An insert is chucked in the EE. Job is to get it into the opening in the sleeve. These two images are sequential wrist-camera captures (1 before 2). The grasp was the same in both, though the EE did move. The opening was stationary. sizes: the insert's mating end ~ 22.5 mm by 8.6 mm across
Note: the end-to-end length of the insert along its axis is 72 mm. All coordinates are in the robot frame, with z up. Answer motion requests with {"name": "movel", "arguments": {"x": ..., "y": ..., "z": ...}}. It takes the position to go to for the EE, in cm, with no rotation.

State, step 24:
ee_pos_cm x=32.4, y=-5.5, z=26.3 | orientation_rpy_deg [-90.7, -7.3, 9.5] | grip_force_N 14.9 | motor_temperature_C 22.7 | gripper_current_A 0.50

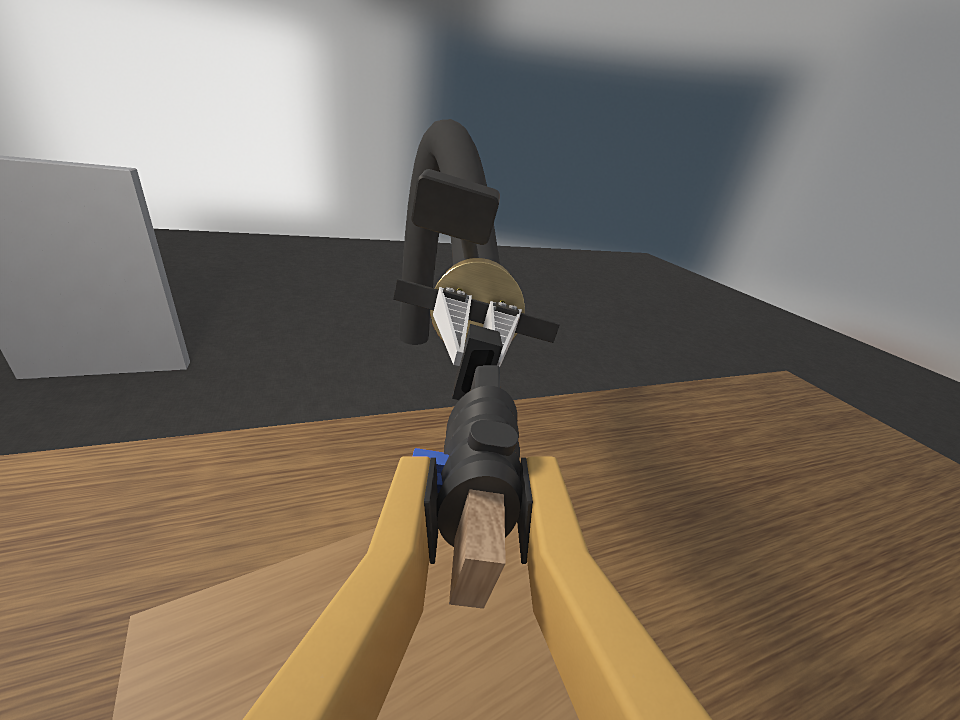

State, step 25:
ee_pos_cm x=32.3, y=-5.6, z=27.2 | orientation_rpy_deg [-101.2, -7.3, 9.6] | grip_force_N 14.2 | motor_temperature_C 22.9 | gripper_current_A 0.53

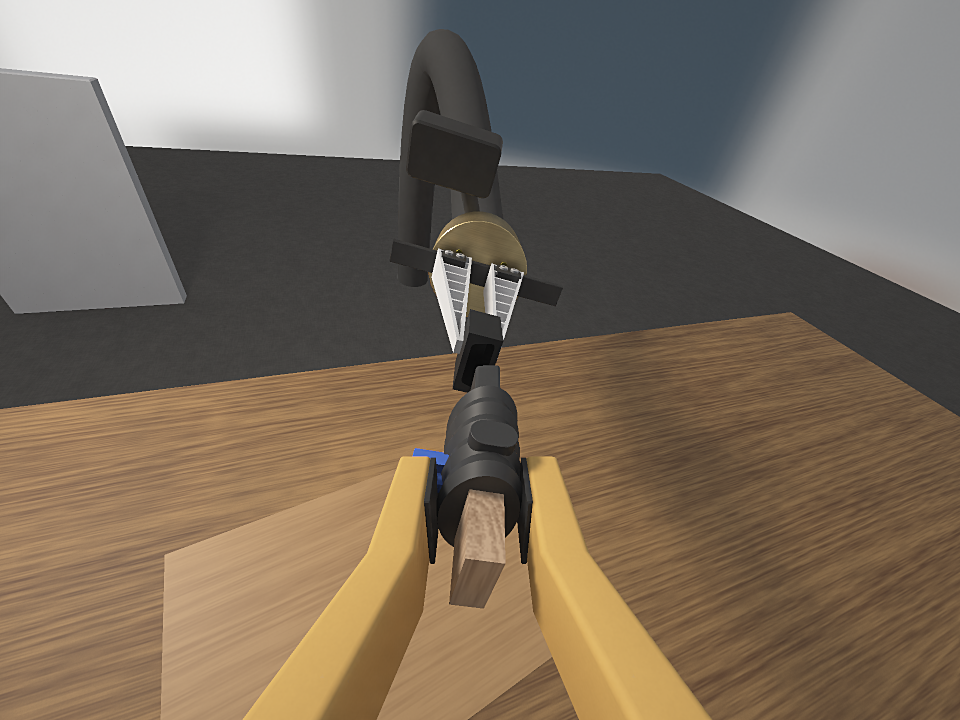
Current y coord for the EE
-5.6 cm
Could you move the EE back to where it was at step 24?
{"name": "movel", "arguments": {"x": 32.4, "y": -5.5, "z": 26.3}}
